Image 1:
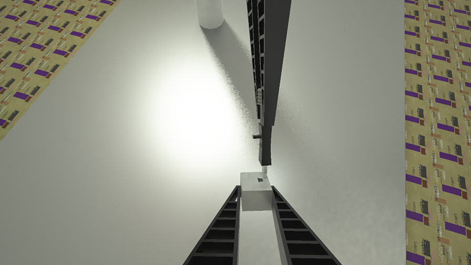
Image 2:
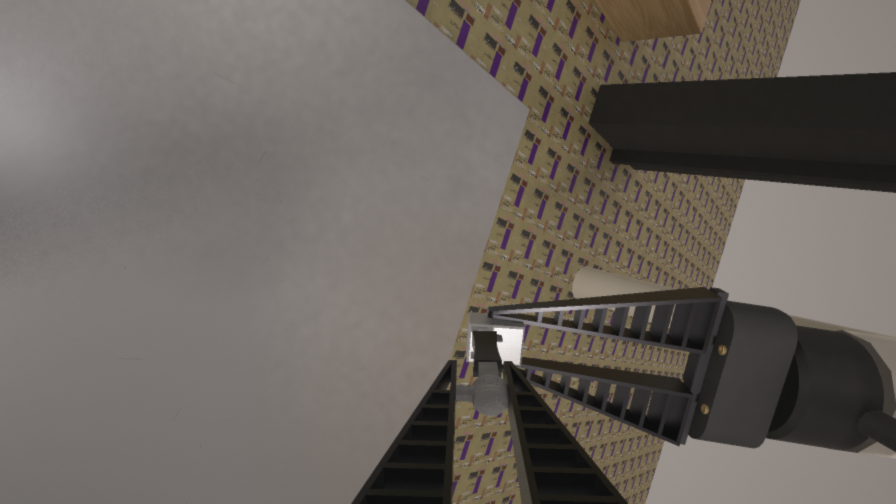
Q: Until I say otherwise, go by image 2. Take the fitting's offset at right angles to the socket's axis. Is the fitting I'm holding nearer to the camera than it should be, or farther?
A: It's nearer than it should be.
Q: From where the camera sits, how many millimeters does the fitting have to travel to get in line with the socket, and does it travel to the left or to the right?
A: 5.9 mm, to the right
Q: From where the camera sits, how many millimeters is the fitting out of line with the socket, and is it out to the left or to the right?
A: 5.9 mm, to the left
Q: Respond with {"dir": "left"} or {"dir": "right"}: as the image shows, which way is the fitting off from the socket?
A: {"dir": "left"}
